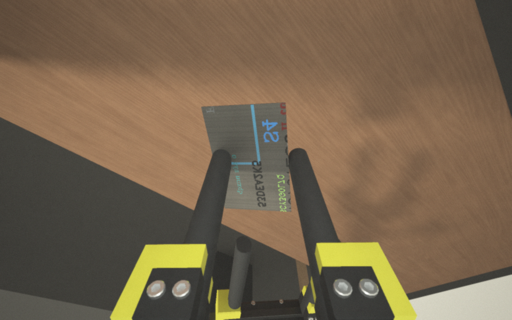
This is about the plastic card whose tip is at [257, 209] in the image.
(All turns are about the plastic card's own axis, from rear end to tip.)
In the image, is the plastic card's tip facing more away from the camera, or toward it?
away
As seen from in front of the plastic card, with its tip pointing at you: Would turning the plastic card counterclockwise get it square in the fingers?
no
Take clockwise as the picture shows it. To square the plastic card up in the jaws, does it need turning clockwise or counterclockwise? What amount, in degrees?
counterclockwise, 11 deg
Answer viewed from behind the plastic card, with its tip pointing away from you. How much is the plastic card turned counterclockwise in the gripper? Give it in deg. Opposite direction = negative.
-11
